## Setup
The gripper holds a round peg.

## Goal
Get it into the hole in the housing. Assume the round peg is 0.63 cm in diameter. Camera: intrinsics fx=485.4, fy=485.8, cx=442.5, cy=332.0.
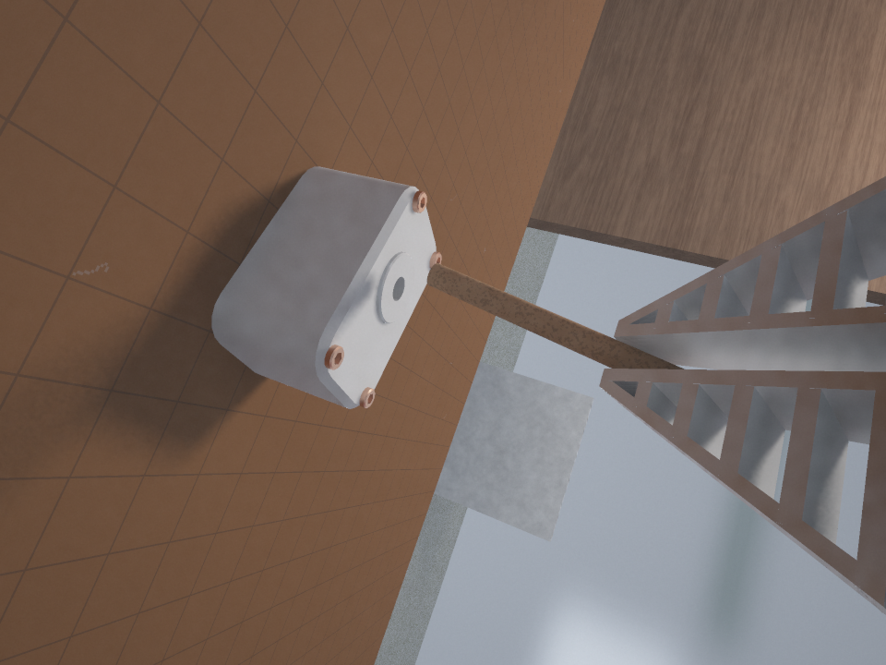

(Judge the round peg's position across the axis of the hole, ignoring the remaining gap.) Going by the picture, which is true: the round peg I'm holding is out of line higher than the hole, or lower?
higher
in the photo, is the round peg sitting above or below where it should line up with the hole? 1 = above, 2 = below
1
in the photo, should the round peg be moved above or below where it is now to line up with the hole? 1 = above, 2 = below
2
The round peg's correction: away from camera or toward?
Away from the camera.
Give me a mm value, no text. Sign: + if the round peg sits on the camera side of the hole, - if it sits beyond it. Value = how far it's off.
5.6
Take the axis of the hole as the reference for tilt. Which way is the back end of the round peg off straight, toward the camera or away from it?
Toward the camera, by 5.1°.
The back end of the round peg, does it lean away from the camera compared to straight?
No
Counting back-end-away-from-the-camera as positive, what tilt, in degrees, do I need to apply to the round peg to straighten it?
5.1 degrees
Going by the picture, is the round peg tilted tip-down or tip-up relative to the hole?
tip-up
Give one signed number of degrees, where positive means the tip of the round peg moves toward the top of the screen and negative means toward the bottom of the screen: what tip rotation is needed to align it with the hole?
-8.1
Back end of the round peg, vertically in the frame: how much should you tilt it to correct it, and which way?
8.1°, up
